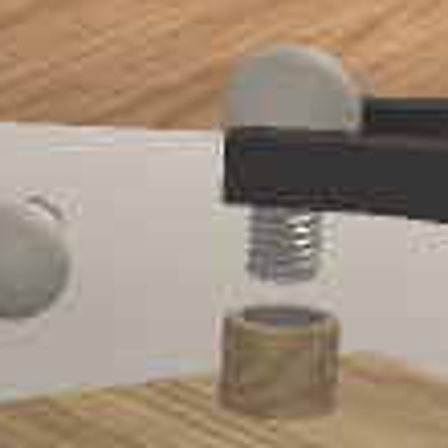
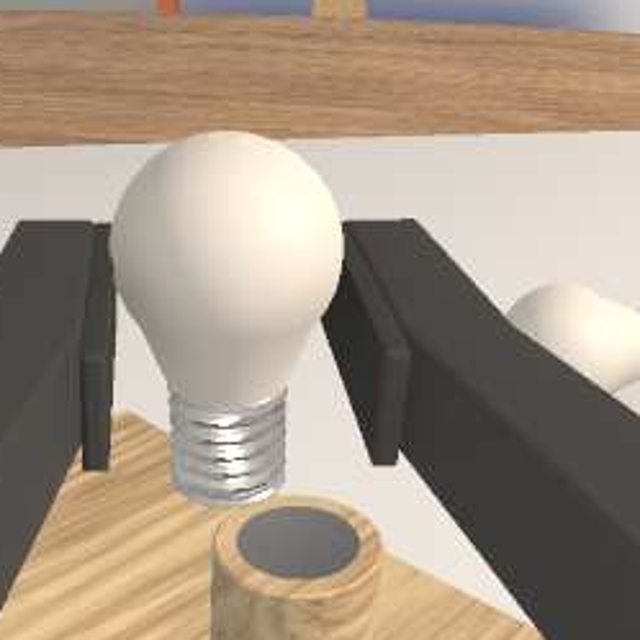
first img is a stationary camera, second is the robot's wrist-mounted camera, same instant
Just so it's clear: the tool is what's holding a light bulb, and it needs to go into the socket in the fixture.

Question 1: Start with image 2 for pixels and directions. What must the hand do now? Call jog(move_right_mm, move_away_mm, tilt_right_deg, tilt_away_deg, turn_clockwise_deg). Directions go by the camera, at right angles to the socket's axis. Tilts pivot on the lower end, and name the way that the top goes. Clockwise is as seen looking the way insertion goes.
jog(7.7, 1.5, 1, 0, 0)
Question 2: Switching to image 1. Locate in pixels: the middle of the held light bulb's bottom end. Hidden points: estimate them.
[283, 273]
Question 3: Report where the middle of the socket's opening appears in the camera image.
[281, 317]
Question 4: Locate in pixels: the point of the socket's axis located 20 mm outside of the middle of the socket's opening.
[287, 195]
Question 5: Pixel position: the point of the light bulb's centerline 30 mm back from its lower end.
[291, 87]
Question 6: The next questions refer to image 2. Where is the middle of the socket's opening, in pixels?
[298, 541]
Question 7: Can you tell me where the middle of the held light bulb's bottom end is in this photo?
[228, 478]
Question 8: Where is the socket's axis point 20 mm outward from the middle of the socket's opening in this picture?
[308, 380]
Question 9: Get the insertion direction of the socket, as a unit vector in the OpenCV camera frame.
[0.02, 0.96, 0.29]
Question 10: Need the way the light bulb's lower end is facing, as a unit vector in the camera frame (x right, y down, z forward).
[0.04, 0.96, 0.29]
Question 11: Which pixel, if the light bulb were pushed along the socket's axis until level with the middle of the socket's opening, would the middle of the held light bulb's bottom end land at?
[226, 547]
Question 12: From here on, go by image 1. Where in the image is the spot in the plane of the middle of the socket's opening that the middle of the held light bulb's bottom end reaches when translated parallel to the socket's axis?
[280, 329]
